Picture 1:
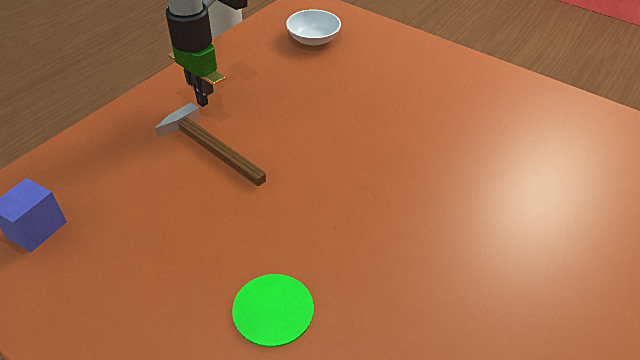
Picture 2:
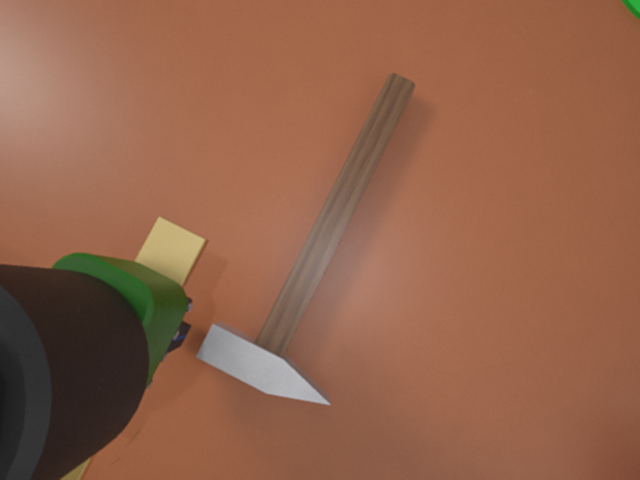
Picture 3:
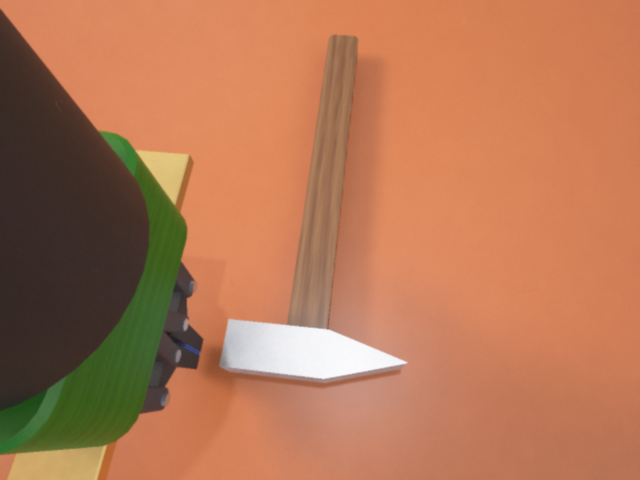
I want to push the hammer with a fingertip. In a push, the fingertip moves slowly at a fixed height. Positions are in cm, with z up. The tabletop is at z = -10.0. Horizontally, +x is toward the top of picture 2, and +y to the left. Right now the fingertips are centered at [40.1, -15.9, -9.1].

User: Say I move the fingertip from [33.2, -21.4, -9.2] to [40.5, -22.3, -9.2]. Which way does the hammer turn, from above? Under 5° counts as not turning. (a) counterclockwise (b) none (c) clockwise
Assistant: a
